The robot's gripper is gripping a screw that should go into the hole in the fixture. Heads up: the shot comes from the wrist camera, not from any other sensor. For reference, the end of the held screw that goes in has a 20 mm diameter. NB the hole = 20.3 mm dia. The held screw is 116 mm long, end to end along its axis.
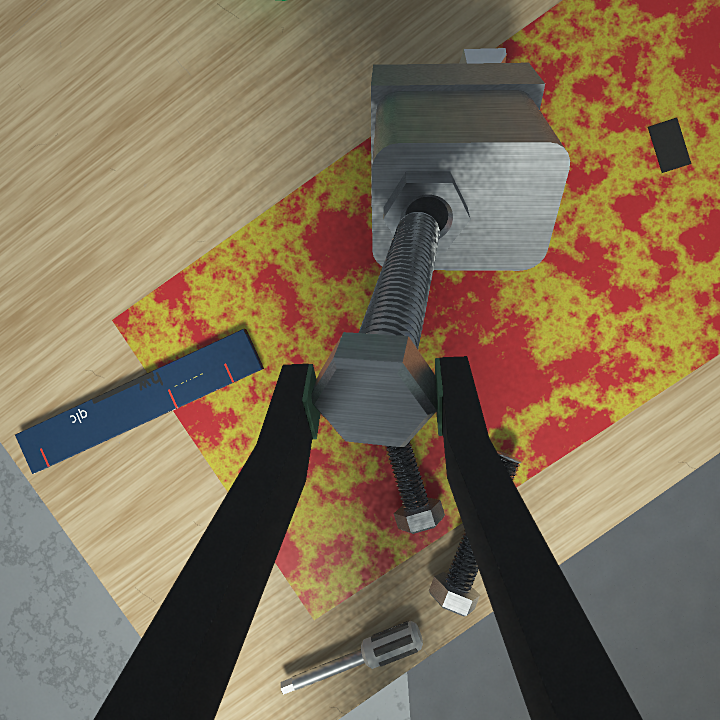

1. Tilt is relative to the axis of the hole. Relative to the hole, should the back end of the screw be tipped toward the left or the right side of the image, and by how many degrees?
Toward the right side, 8 degrees
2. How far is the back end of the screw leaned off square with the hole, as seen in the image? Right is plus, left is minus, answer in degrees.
-8°
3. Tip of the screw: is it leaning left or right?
Right.
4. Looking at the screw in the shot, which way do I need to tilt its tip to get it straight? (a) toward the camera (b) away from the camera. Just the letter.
a
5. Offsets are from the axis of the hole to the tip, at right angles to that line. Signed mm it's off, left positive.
4.3 mm
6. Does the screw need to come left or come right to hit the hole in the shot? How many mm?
Right, 4.3 mm
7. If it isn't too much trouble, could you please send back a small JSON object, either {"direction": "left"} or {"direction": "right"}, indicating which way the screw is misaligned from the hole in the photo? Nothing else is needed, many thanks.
{"direction": "left"}
